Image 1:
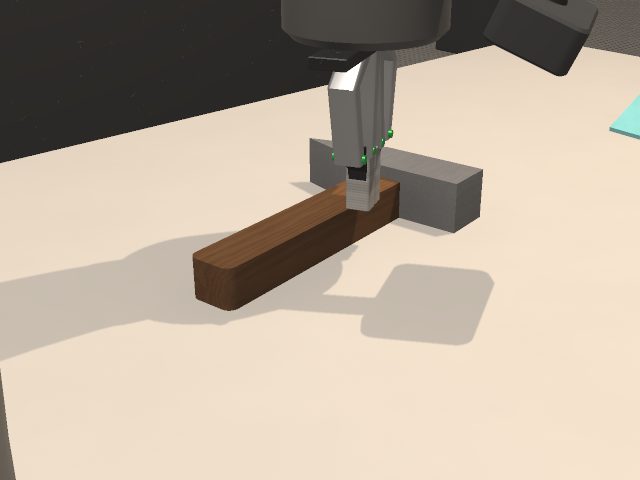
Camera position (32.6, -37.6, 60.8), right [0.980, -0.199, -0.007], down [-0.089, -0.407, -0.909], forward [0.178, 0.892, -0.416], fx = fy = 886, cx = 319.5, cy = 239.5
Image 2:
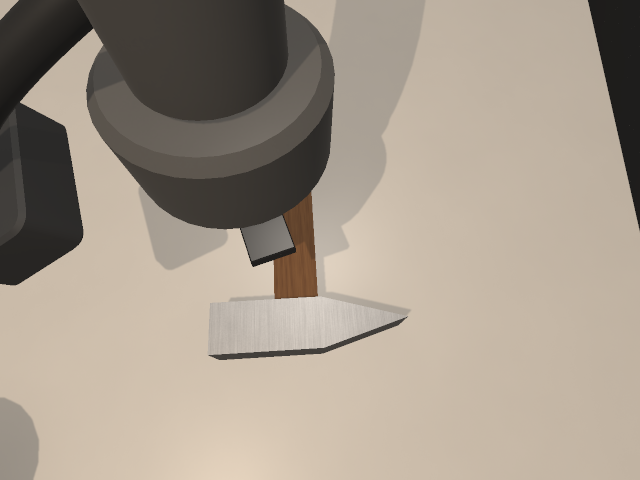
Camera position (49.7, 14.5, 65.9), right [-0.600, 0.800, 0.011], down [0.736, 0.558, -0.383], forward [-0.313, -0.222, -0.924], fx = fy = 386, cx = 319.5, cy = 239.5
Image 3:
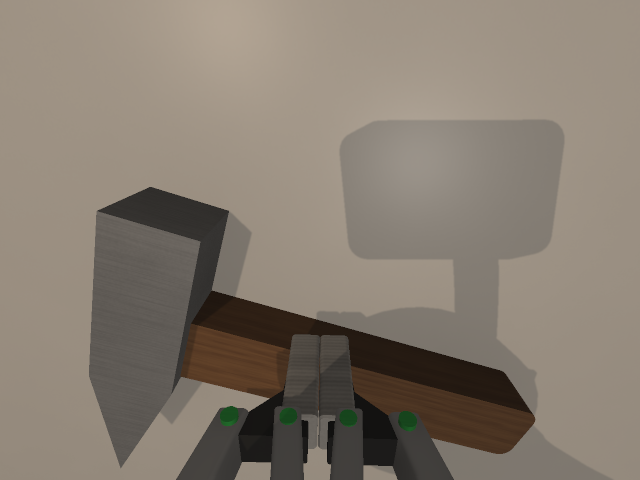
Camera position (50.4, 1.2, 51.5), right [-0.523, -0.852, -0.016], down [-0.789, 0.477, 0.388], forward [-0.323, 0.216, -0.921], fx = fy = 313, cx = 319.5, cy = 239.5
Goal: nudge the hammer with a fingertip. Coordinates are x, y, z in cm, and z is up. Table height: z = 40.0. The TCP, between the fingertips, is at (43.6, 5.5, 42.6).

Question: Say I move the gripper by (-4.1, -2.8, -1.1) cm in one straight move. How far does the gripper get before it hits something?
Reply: About 1.6 cm

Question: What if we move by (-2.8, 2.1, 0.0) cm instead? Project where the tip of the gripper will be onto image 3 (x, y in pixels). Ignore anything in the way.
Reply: (311, 416)
